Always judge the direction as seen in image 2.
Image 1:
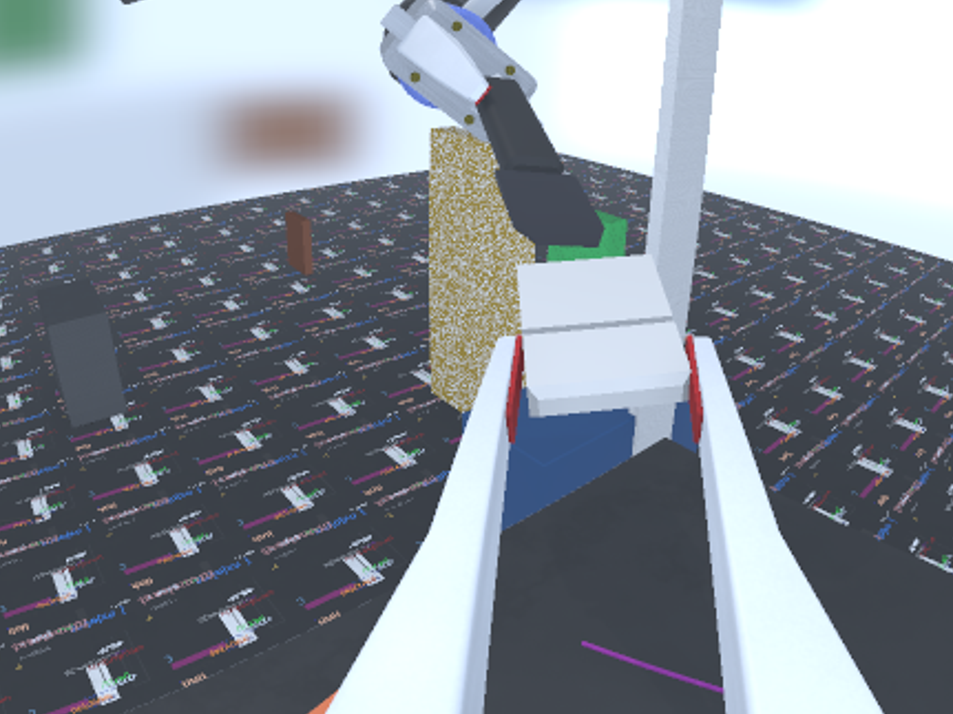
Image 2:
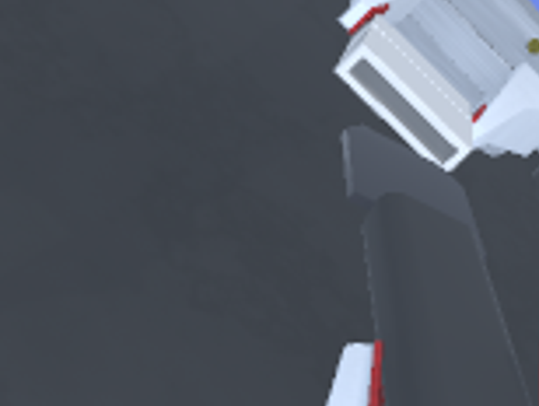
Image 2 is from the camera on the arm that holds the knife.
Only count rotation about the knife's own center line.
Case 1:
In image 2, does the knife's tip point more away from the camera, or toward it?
Away
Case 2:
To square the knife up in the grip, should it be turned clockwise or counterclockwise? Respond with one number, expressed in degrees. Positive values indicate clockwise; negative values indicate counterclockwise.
-31
